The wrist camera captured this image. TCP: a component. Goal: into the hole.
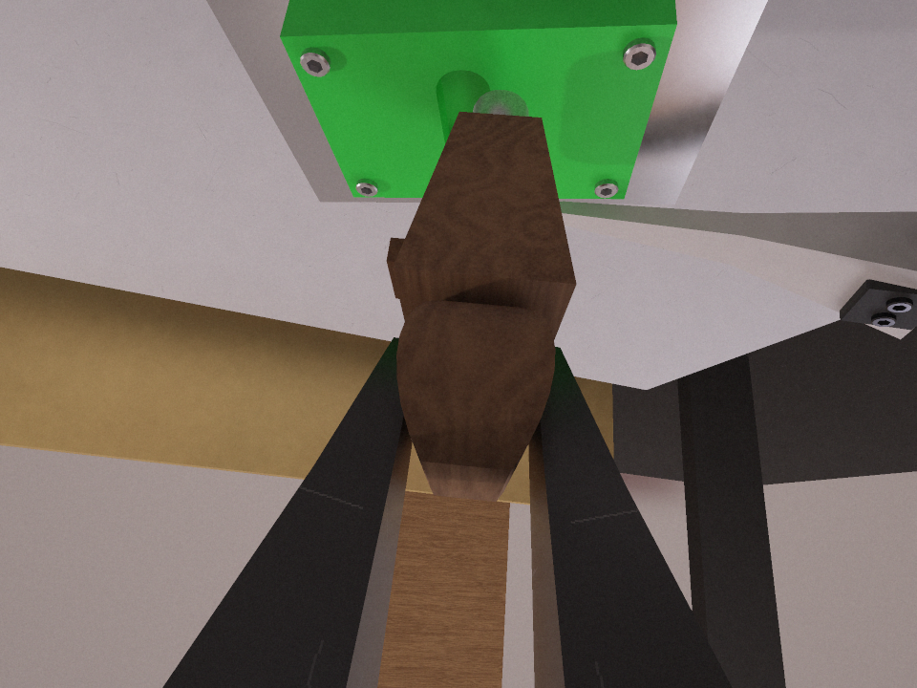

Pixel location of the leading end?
(498, 146)
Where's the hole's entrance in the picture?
(467, 127)
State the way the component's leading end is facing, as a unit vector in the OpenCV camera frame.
[0.10, -0.92, 0.38]
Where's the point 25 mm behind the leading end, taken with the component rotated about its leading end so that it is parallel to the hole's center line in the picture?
(491, 246)
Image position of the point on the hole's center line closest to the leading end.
(464, 156)
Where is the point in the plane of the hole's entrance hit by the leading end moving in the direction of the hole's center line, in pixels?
(500, 115)
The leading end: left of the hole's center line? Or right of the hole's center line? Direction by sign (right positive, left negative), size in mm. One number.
+7.2
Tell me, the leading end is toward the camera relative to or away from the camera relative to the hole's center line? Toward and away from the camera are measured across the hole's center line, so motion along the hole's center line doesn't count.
toward
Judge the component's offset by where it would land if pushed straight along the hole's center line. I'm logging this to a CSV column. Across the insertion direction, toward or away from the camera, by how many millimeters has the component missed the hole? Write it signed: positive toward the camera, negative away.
4.3
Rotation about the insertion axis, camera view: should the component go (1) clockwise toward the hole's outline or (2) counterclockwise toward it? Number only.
2
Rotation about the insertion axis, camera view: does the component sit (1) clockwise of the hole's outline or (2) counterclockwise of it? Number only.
1
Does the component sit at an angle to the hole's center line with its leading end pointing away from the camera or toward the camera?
away
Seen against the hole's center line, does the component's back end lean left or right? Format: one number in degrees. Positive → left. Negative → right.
+1
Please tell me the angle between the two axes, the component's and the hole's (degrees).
3
